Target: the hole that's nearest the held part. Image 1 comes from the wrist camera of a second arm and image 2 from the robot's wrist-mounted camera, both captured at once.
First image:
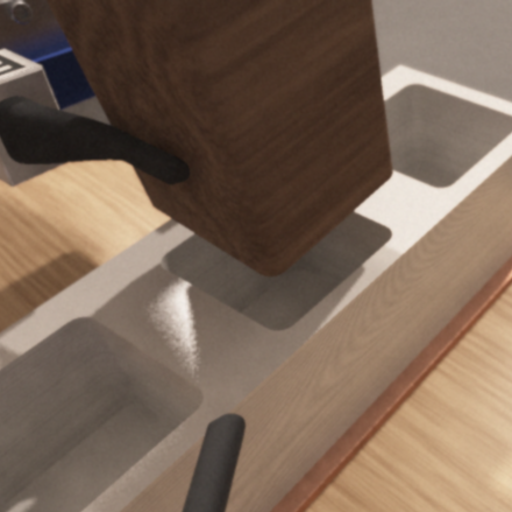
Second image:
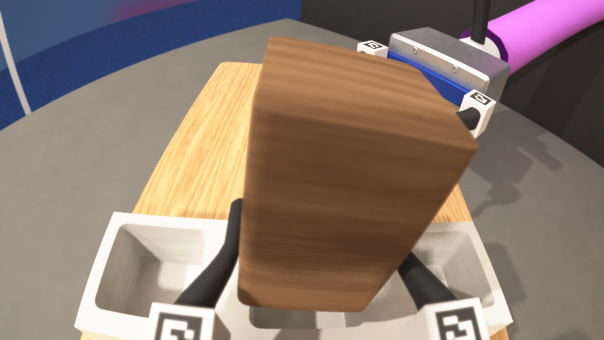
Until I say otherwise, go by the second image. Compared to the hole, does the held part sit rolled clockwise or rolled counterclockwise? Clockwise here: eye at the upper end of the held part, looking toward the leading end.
Clockwise
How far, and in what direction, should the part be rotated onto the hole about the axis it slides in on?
2 degrees counterclockwise
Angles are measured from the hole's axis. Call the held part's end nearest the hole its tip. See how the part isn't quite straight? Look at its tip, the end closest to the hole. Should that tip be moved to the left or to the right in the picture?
Right
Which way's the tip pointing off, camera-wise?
Toward the camera.
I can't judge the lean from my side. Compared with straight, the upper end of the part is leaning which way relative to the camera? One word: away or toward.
away
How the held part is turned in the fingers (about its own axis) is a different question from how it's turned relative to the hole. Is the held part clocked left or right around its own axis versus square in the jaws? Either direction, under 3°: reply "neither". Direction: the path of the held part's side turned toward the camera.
neither
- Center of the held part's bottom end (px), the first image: (273, 186)
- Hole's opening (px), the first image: (278, 247)
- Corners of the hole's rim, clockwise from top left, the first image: (153, 262), (276, 175), (399, 232), (280, 336)
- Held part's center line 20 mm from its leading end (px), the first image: (253, 121)
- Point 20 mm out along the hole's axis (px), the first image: (263, 186)
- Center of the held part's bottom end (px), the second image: (302, 256)
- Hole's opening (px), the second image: (305, 277)
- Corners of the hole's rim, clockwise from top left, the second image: (253, 231), (351, 233), (366, 325), (248, 328)
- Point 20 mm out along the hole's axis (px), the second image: (311, 253)
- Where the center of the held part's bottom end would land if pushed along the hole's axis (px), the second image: (298, 277)
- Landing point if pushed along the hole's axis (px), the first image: (286, 241)
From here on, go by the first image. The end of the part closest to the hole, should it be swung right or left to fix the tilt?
It should be swung left.
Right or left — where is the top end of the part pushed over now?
It is pushed over to the left.
